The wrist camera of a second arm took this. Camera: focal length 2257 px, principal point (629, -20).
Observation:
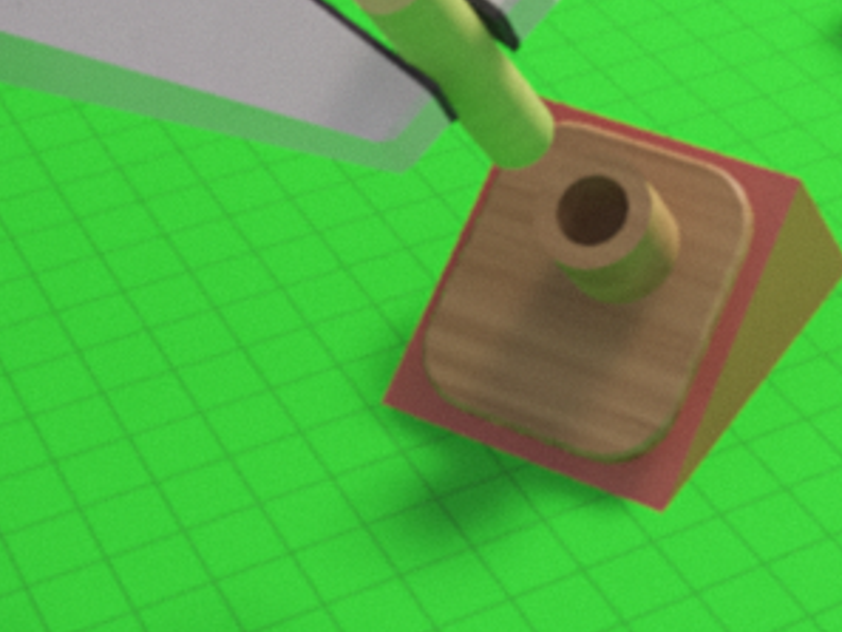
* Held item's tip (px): (517, 133)
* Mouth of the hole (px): (592, 210)
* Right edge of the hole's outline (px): (629, 206)
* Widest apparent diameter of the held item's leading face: 76 px
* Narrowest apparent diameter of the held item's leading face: 65 px
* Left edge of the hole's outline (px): (555, 214)
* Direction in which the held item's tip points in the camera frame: [0.26, 0.44, 0.86]
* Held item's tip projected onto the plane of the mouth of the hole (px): (559, 186)

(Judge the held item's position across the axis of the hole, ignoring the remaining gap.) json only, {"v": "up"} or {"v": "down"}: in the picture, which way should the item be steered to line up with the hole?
{"v": "down"}

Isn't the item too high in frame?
Yes

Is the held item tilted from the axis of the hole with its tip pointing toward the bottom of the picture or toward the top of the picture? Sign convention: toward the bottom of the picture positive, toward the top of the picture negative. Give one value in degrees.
0.0
